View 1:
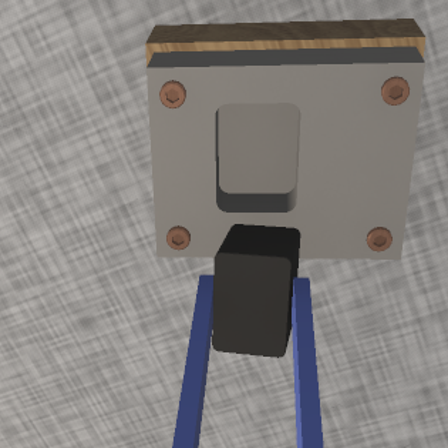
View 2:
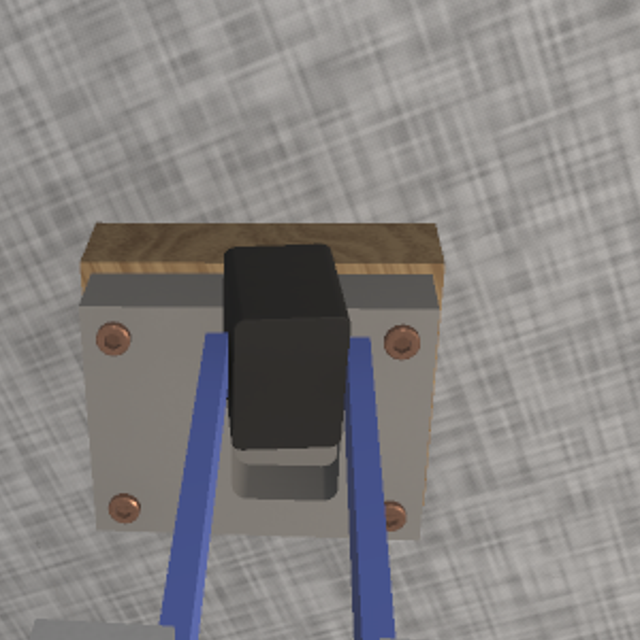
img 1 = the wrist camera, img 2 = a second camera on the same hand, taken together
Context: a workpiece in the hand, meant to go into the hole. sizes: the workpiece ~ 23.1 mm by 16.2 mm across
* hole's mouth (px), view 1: (256, 160)
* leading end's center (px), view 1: (262, 273)
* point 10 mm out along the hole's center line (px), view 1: (256, 176)
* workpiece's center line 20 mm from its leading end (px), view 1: (250, 305)
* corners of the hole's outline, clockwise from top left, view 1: (215, 103), (301, 102), (296, 212), (216, 212)
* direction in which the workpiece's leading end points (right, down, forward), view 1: [0.24, -0.42, 0.87]
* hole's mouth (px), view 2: (285, 438)
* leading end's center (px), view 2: (275, 309)
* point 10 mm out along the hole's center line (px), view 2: (284, 470)
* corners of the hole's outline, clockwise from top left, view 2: (230, 372), (343, 374), (337, 501), (232, 498)
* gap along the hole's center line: 4 mm
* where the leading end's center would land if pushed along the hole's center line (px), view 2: (275, 298)
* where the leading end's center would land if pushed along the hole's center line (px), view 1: (263, 264)

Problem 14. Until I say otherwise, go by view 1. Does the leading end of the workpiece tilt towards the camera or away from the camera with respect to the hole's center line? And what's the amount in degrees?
away, 8 degrees

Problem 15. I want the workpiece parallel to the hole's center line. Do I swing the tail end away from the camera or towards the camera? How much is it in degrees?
away, 8 degrees

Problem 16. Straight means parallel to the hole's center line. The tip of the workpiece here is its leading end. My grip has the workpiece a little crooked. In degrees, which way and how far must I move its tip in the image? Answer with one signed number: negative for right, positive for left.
7°

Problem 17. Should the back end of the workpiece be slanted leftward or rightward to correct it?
It should be slanted rightward.

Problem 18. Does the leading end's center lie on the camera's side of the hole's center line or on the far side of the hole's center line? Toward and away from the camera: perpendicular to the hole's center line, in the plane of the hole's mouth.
far side

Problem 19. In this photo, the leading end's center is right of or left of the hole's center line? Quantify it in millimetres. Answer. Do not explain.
right, 2 mm

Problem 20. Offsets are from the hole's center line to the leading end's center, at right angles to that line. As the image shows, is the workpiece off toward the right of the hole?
Yes
